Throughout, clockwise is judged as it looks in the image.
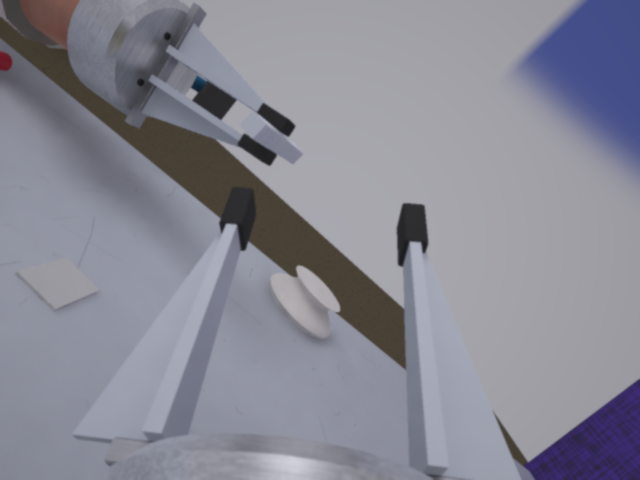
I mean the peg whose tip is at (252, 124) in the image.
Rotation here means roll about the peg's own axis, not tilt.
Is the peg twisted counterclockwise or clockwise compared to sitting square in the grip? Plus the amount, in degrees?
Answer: Clockwise, 12°
